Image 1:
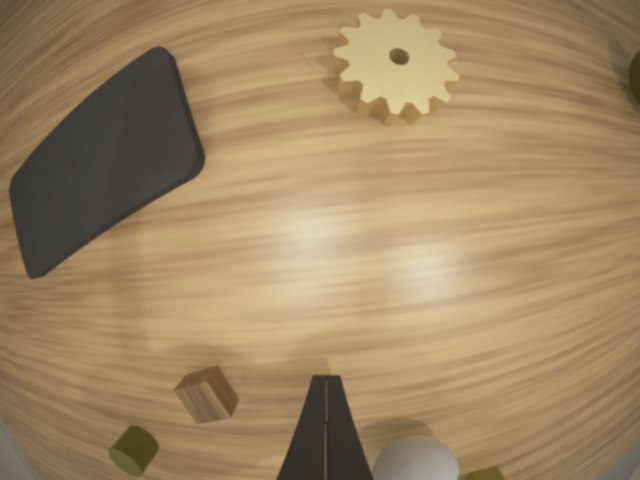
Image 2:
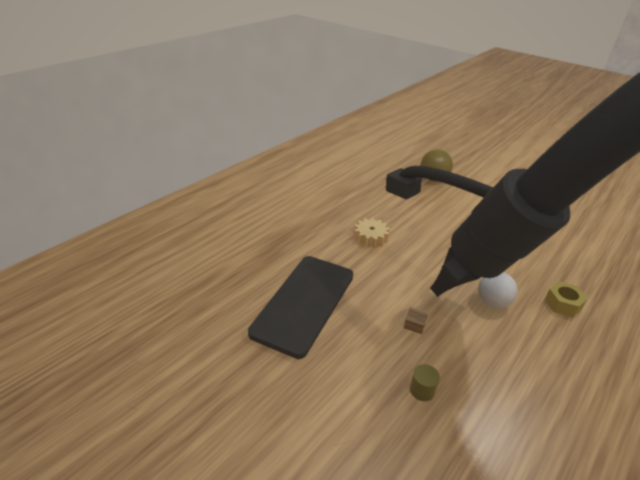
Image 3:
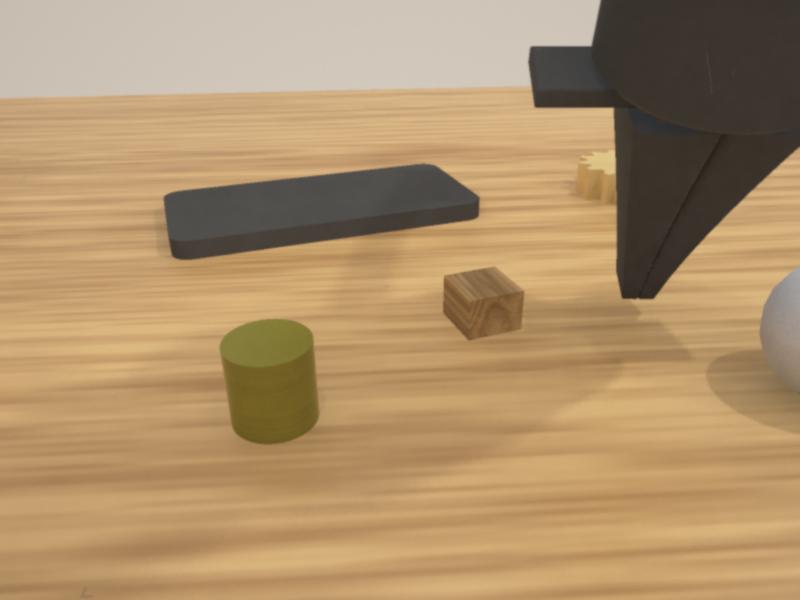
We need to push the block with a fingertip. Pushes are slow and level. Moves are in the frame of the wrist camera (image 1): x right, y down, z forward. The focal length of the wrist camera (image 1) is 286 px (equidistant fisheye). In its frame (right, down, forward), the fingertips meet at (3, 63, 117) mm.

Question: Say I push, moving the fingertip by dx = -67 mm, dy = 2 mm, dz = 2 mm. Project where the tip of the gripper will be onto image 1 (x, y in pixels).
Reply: (188, 375)

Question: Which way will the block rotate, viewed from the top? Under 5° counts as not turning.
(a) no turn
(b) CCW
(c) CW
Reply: b

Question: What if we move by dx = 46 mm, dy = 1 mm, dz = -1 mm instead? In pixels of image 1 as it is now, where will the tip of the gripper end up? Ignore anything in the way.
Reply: (426, 378)
